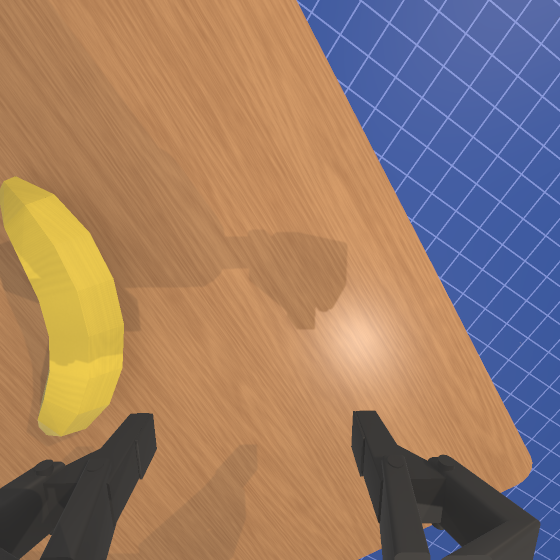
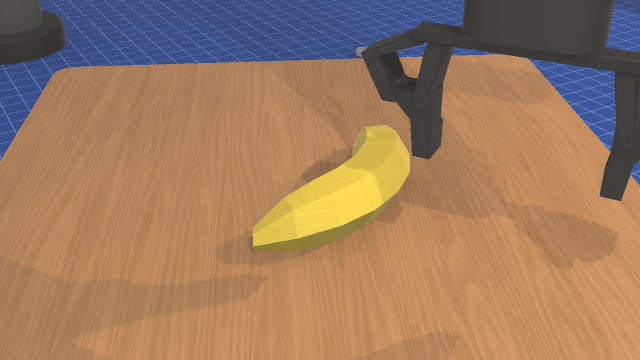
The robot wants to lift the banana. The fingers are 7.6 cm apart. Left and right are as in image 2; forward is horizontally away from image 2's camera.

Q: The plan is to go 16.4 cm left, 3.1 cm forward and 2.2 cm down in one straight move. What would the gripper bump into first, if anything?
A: Nothing
